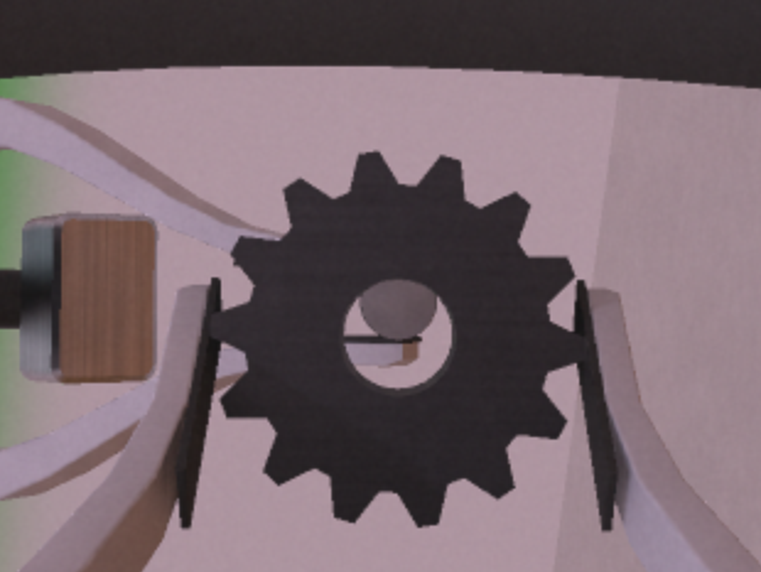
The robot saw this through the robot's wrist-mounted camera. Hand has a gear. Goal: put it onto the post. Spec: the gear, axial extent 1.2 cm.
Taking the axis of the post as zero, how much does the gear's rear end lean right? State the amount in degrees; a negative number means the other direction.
0
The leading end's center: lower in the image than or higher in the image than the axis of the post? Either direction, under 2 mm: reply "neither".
lower
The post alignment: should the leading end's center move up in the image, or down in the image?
up
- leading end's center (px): (398, 334)
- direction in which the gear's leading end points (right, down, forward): [-0.01, 0.09, 1.00]
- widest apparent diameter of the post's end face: 75 px
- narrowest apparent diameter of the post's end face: 74 px
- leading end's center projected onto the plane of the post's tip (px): (398, 325)
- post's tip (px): (398, 301)
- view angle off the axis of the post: 0 deg
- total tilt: 0 deg
